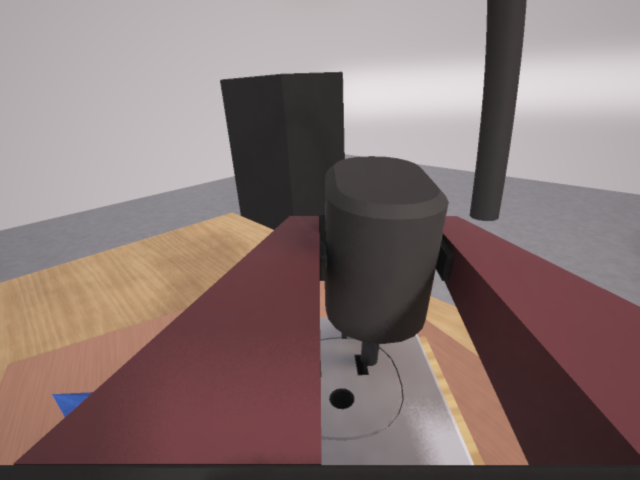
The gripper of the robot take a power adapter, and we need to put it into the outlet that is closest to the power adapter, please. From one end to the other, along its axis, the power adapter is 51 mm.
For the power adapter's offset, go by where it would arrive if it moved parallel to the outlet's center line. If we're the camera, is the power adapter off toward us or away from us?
away from us
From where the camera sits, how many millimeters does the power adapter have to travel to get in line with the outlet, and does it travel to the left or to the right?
7 mm, to the left
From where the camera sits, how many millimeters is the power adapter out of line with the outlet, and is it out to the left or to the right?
7 mm, to the right
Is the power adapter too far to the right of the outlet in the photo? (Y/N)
Y
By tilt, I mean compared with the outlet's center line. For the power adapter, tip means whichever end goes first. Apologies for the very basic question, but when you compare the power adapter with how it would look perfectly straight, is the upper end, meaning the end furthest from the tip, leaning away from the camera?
No
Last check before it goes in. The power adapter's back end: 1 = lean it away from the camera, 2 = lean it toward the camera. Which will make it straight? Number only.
1
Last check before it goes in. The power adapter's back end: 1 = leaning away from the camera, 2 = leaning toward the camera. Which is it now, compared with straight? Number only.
2
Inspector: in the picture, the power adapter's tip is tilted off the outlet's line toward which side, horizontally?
Left
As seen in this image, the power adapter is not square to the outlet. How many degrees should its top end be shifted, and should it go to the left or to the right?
3 degrees, to the left
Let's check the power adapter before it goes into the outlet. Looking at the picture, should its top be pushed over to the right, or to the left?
Left
